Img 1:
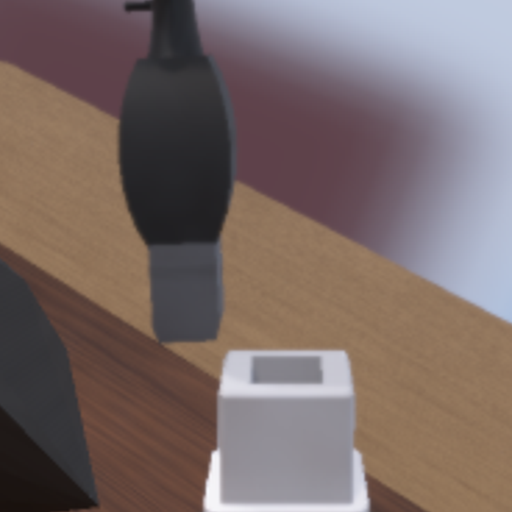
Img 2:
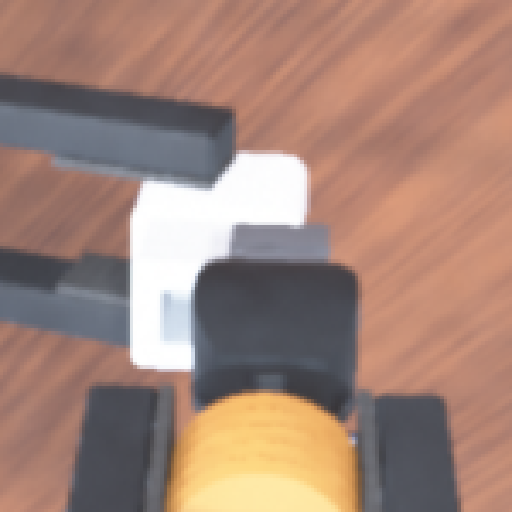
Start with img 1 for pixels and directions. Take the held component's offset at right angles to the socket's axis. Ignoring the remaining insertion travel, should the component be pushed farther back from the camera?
No.
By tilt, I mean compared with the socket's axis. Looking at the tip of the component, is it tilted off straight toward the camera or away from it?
Toward
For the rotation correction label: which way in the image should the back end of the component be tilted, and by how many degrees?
Right, 2°
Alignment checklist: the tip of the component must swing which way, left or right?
left
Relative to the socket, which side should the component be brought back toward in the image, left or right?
Right
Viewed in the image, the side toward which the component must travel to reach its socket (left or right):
Right
